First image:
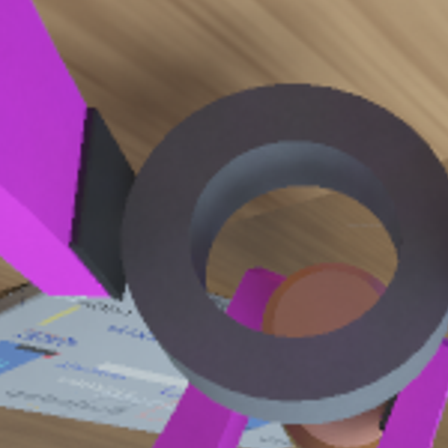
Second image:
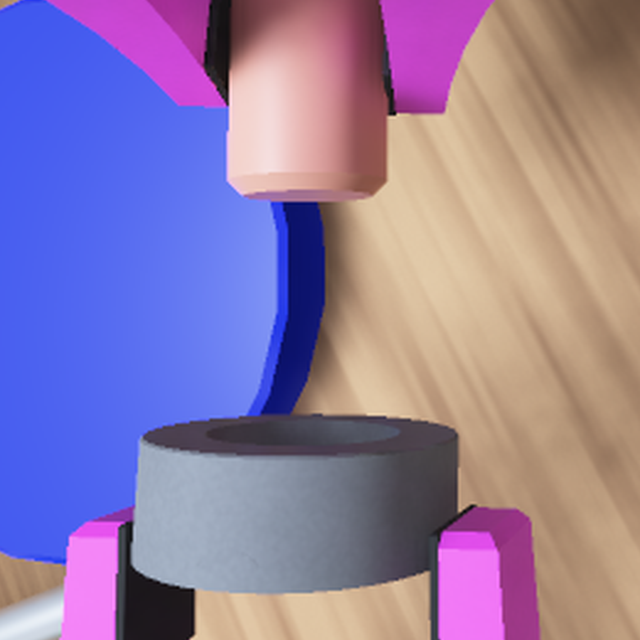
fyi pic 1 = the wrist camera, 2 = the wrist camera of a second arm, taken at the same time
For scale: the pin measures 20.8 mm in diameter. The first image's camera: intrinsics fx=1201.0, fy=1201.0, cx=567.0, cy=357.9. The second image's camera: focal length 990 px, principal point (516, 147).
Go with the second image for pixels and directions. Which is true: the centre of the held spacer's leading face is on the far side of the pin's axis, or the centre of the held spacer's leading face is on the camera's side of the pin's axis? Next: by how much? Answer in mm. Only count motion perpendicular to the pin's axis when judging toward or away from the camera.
camera's side, 2.7 mm
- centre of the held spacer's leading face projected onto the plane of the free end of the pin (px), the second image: (306, 194)
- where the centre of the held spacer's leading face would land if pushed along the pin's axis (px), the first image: (323, 339)
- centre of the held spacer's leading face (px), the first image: (303, 274)
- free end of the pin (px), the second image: (308, 196)
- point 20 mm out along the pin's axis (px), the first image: (319, 280)
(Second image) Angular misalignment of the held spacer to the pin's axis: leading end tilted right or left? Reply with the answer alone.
right
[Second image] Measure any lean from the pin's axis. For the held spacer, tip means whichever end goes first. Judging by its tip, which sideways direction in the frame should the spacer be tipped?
Left
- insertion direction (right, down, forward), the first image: [-0.11, 0.26, 0.96]
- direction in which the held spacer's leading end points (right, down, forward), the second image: [0.02, -0.99, 0.15]
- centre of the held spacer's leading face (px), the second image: (304, 431)
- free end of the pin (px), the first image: (330, 323)
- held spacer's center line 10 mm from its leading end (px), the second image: (300, 515)
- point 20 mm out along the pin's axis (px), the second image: (307, 350)
